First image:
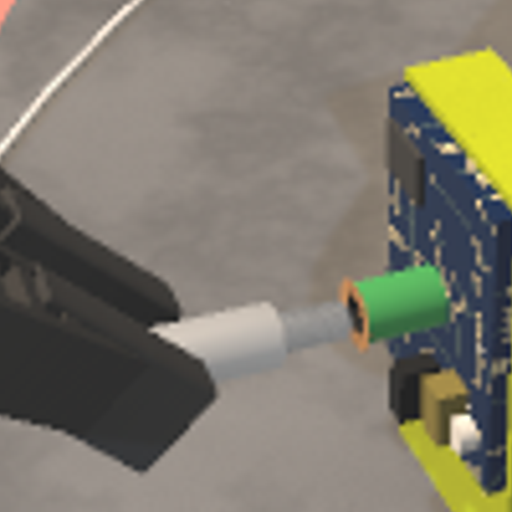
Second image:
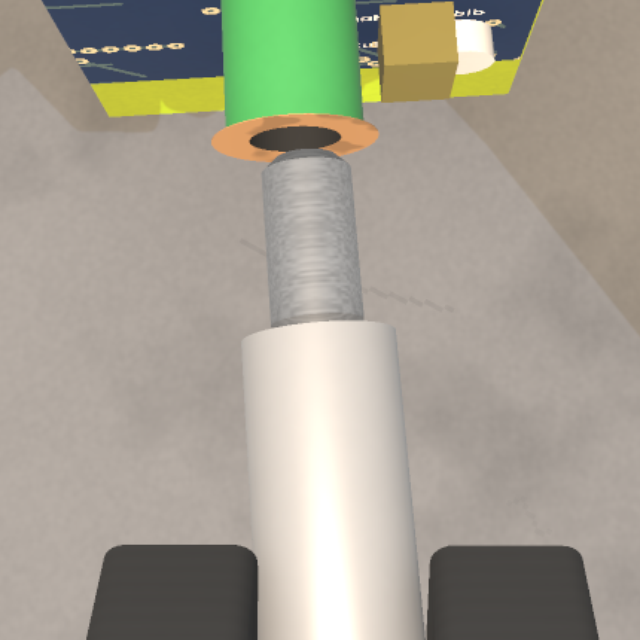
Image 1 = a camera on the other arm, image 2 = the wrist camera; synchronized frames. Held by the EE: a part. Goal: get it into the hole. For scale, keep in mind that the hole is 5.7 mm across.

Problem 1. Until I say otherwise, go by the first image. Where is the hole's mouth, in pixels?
(355,314)
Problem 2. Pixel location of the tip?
(347,318)
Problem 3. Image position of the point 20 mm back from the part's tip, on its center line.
(210,349)
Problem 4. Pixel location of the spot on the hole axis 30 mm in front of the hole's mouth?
(147,366)
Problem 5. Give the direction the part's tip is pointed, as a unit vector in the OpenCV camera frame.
[0.93, -0.17, 0.34]
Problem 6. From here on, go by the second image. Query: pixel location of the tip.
(305,158)
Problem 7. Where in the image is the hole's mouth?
(295,138)
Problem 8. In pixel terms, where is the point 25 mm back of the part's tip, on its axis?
(337,590)
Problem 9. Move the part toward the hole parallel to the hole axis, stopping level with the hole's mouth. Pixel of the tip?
(304,137)
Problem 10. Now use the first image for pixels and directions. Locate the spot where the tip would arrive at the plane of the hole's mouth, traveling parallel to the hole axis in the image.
(356,315)
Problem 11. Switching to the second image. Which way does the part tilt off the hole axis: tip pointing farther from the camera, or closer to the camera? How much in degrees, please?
farther, 3 degrees
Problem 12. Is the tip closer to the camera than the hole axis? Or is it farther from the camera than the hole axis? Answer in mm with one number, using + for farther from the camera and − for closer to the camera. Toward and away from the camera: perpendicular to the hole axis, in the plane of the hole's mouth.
-0.2
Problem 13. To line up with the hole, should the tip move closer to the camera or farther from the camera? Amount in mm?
farther, 0.2 mm
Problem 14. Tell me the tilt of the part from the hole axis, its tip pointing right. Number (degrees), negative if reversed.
-1
